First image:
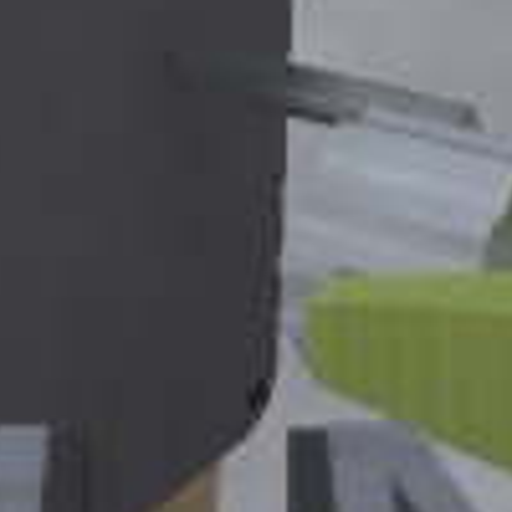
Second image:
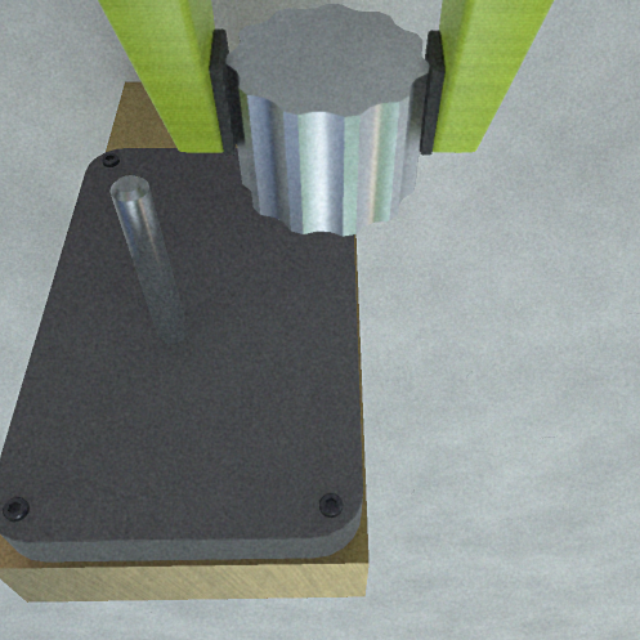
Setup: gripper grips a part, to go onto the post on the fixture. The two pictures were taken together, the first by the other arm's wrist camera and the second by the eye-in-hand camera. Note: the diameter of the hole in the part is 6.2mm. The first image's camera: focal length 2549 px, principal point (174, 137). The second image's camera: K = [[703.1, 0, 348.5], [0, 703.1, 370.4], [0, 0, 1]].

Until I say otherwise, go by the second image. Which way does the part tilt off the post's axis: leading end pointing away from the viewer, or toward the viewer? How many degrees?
0°

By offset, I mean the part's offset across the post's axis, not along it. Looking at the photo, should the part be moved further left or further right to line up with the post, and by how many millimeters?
Further left, 30.1 mm

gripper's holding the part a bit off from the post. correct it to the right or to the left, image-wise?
to the left

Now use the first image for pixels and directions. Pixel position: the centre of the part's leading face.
(345, 237)

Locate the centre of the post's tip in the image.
(472, 134)

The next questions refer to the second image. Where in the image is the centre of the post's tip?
(128, 183)

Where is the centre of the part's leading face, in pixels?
(329, 175)

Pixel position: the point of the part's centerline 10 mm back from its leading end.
(328, 118)

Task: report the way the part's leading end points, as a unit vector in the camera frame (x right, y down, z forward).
[-0.02, 0.58, 0.82]

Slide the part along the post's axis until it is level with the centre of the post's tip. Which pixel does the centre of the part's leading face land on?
(329, 183)

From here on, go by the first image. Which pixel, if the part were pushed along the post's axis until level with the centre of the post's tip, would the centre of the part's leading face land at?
(331, 234)
